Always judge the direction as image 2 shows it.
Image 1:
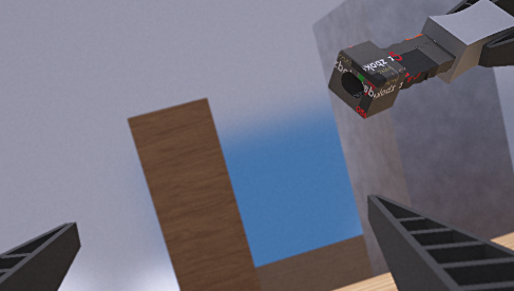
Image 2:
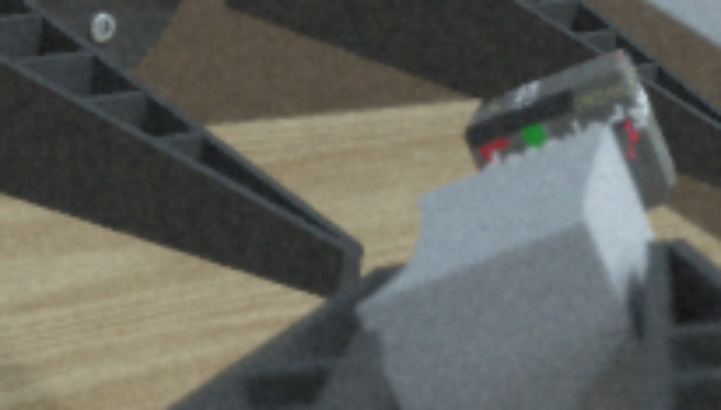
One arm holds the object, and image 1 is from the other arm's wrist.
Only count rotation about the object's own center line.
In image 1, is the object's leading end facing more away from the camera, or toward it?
Toward

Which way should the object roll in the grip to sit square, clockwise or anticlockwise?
Clockwise

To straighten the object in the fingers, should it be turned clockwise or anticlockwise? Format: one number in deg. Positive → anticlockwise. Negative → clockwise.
-16
